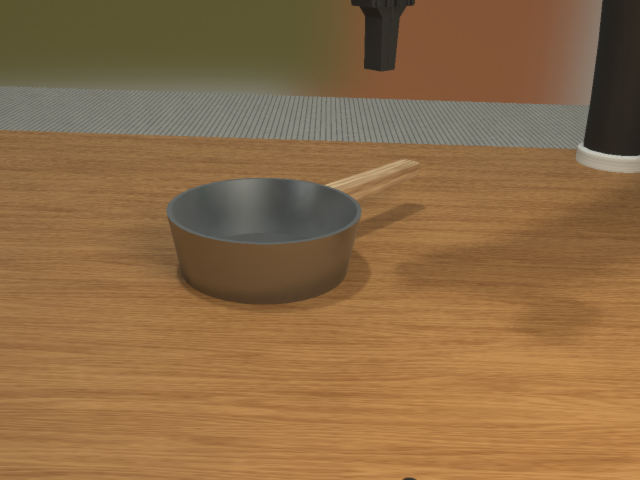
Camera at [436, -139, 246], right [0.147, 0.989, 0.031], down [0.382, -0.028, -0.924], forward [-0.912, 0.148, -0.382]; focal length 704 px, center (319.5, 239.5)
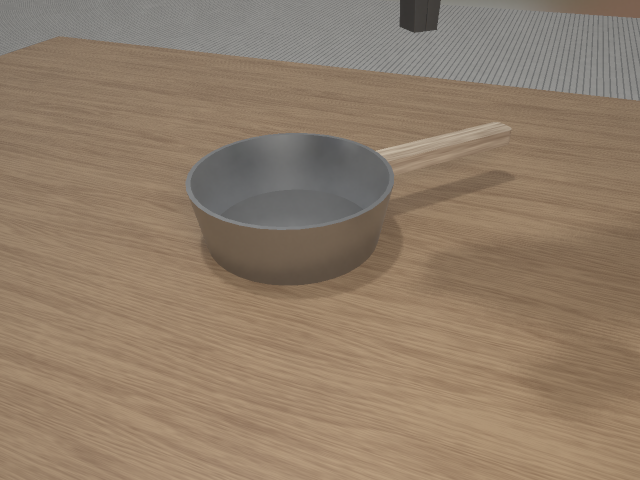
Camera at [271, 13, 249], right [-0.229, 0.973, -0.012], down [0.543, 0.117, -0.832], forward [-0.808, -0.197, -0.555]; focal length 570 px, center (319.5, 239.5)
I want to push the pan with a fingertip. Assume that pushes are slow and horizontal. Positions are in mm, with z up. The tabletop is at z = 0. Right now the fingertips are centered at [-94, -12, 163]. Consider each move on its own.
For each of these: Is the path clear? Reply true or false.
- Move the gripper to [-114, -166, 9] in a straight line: false
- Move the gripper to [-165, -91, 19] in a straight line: false
